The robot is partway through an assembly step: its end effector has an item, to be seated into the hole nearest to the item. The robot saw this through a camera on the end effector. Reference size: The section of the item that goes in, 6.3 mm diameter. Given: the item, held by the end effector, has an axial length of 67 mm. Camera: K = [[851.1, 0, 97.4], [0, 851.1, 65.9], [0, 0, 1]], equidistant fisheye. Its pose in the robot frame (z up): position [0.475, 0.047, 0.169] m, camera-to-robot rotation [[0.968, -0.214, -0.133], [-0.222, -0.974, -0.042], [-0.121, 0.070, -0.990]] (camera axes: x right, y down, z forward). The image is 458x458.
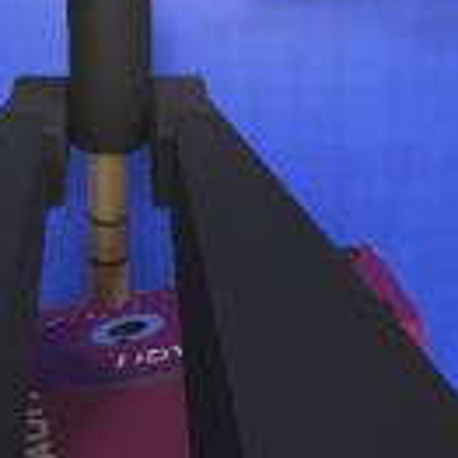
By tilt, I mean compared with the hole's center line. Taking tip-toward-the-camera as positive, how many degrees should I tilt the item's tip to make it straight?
20 degrees
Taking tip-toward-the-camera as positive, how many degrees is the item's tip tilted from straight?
-20 degrees
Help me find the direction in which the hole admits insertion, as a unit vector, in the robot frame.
[0.00, -1.00, 0.00]
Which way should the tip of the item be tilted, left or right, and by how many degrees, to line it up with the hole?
Right, 11 degrees
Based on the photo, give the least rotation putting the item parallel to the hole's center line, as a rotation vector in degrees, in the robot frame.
[-17, 0, 15]
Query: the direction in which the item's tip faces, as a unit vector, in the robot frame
[-0.25, -0.92, -0.29]
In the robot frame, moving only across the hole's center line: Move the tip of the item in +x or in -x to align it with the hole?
+x
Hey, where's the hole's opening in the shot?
(127, 328)
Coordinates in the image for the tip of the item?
(108, 301)
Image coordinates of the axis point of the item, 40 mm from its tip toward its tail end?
(109, 74)
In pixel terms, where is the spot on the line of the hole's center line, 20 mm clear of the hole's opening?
(100, 215)
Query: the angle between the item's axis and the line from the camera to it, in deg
53 deg
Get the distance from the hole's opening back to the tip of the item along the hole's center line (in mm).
5.7 mm
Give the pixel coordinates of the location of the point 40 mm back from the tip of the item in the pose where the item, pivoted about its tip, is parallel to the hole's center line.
(52, 63)
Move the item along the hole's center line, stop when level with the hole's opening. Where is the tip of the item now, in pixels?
(115, 333)
